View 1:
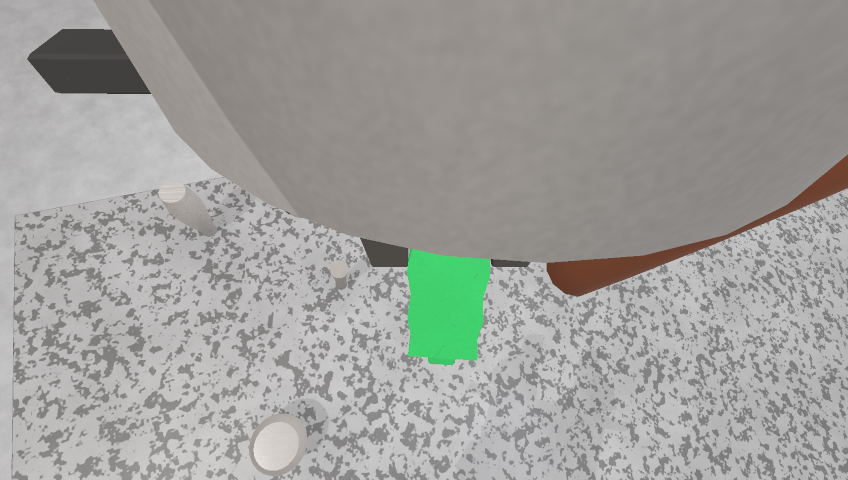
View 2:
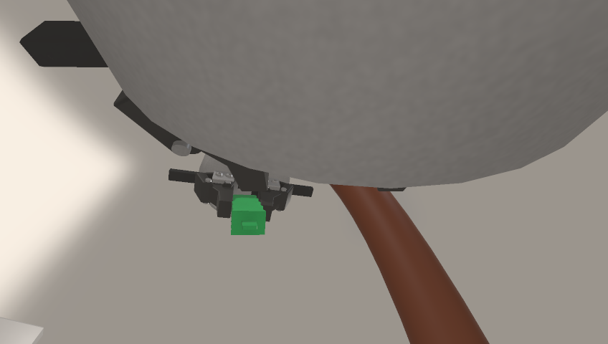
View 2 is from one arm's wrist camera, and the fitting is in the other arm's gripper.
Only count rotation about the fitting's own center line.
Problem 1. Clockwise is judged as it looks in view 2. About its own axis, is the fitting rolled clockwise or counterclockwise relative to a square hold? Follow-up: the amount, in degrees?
5° counterclockwise
